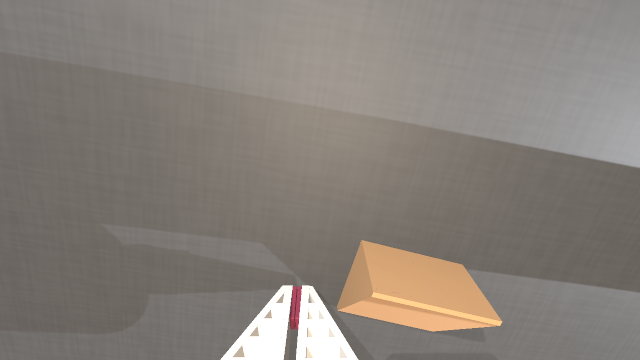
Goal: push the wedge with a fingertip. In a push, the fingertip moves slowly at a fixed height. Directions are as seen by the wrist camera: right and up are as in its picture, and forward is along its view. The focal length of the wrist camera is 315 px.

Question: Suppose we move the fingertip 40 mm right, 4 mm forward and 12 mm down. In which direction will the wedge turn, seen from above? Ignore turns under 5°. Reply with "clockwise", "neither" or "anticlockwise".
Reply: anticlockwise

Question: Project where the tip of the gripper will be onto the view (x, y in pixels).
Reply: [383, 313]

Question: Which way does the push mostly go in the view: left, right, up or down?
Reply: right

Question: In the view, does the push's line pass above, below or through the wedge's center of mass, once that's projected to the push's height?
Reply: Below it
